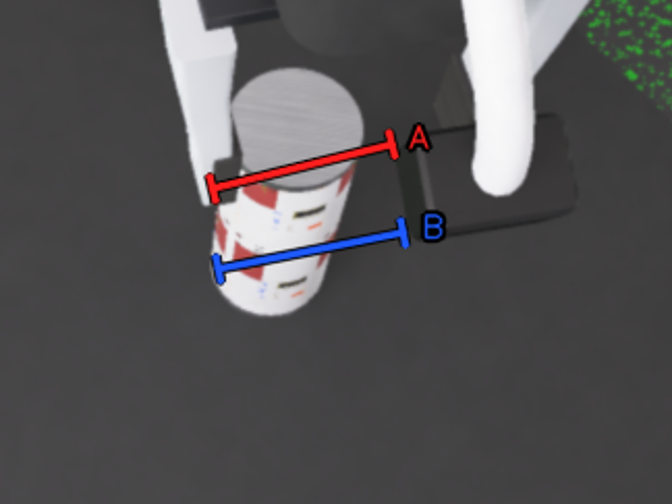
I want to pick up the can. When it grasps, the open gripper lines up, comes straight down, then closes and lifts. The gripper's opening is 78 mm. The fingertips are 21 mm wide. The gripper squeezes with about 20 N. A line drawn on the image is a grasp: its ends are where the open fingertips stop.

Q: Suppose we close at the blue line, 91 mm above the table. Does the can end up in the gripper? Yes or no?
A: No
